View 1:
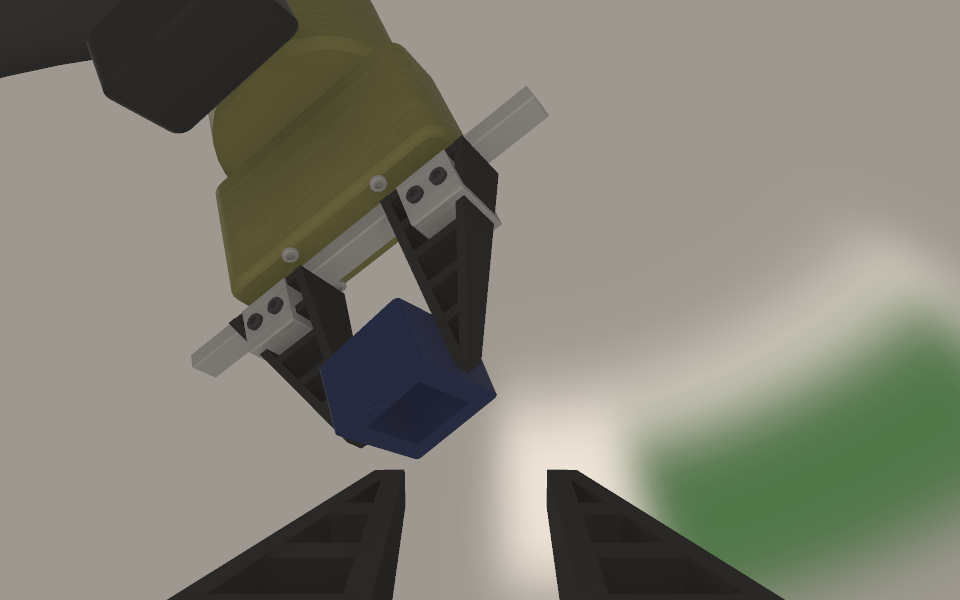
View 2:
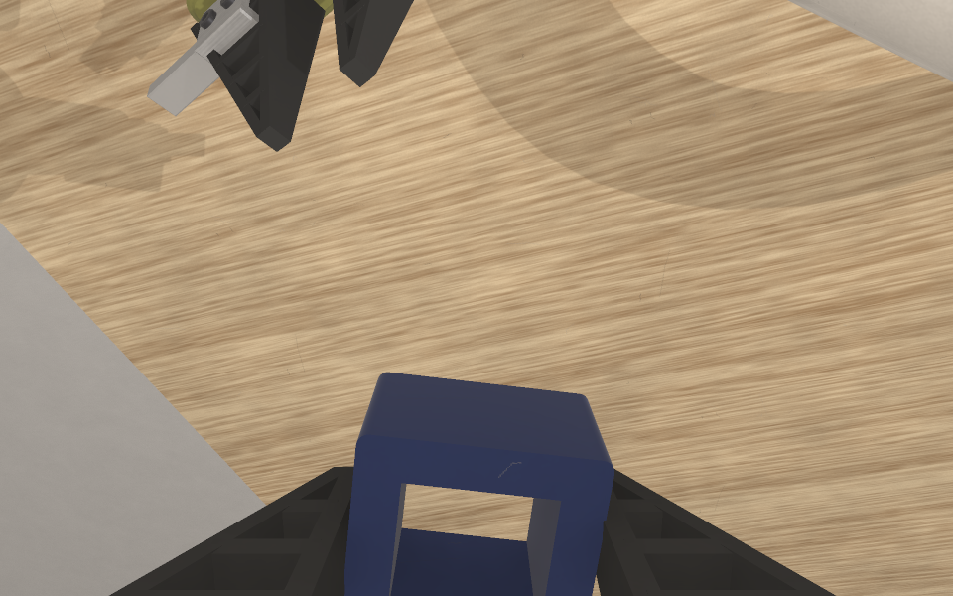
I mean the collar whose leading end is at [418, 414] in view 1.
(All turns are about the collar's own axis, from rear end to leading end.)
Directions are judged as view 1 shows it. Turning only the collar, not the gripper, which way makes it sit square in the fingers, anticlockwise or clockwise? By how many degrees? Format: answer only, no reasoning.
7° clockwise
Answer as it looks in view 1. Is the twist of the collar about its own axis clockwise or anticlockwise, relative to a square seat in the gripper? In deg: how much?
7° anticlockwise
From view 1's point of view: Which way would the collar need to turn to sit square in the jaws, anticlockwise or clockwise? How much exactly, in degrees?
7° clockwise
